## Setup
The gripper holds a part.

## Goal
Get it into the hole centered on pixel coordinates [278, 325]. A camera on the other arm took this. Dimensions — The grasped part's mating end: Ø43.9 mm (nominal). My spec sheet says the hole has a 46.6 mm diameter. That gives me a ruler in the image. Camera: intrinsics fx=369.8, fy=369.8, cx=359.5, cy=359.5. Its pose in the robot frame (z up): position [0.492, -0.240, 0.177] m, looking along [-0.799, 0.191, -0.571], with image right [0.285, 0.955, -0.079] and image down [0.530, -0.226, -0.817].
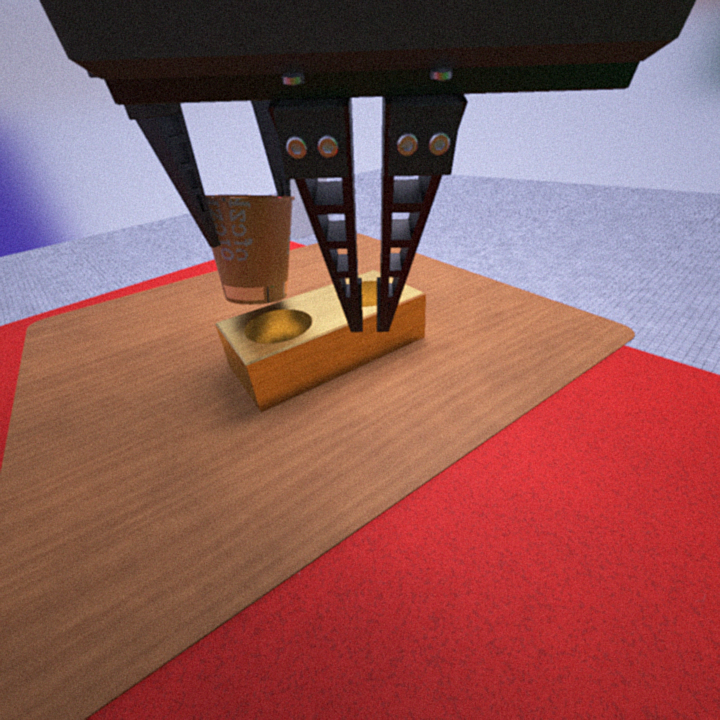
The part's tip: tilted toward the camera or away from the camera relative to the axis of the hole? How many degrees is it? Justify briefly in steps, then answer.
If it were straight, the part would be seen about 67° from end-on
It's seen about 75° from end-on
Its back end leans 75 - 67 = 8° away from the camera, so its tip points toward the camera
Final answer: toward, 8°
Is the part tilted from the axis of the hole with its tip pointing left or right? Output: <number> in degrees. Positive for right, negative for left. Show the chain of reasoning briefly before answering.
Tip at (256, 295)
50 mm back along its center line: (249, 223)
If it were straight, that would be at (238, 226)
The difference has a component of 10.7 px right
At about 1.54 px/mm, that's 10.7 / 1.54 = 6.9 mm
Its back end leans asin(6.9 / 50) = 8° that way, so its tip points left
Final answer: -8
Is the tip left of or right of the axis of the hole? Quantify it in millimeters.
left, 9.7 mm
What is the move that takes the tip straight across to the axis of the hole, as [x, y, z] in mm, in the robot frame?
[34.4, 10.4, 0.0]
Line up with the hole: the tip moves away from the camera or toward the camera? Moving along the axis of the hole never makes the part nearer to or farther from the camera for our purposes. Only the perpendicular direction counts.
toward
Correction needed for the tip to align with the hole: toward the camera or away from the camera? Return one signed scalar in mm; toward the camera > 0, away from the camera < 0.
34.6
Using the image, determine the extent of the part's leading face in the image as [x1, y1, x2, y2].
[225, 288, 287, 304]
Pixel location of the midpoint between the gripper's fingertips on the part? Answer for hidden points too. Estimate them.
(254, 230)
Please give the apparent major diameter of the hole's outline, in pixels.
70 px
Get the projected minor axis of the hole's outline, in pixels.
32 px
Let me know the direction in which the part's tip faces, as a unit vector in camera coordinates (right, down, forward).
[-0.02, 0.90, 0.43]
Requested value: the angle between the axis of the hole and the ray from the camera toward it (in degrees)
62°
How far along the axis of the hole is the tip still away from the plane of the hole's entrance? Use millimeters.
9.2 mm
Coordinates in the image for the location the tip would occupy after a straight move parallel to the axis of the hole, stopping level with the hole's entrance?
(259, 307)
